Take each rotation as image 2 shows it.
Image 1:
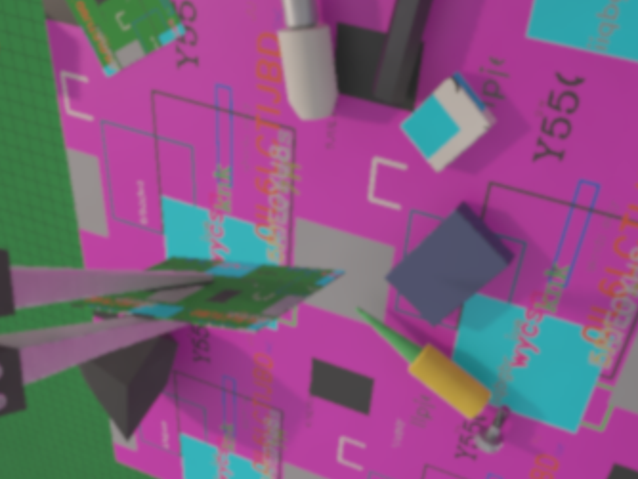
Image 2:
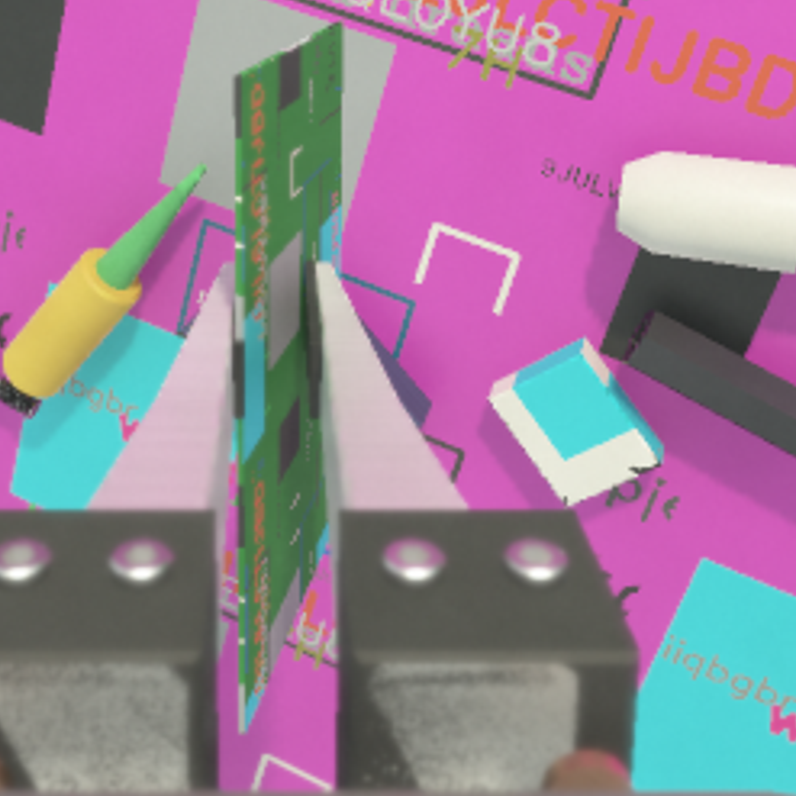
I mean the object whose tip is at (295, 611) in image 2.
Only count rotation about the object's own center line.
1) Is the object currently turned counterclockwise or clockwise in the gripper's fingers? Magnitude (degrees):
16° clockwise
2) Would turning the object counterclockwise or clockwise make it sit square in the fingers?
counterclockwise
